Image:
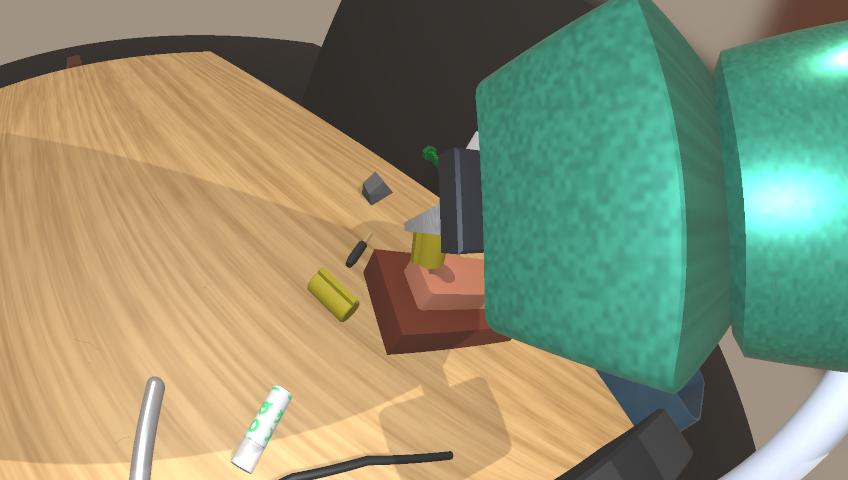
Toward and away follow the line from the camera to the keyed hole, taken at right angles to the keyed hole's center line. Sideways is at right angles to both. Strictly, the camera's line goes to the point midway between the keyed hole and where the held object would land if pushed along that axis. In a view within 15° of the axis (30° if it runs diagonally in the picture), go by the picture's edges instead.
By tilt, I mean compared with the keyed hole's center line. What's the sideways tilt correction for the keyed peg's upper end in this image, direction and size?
Right, 17°
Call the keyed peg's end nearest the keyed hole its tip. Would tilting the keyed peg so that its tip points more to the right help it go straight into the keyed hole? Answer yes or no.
no
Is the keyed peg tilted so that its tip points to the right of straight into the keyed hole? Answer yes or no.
yes
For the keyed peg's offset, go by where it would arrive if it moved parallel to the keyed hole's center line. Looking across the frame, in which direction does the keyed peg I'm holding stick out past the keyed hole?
To the left.
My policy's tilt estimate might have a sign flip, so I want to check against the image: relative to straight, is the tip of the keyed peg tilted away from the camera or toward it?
The tip is tilted away from the camera.
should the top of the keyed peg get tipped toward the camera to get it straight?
no
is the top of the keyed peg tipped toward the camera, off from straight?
yes
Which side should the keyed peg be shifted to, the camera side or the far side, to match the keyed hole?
The far side, 11.7 mm.
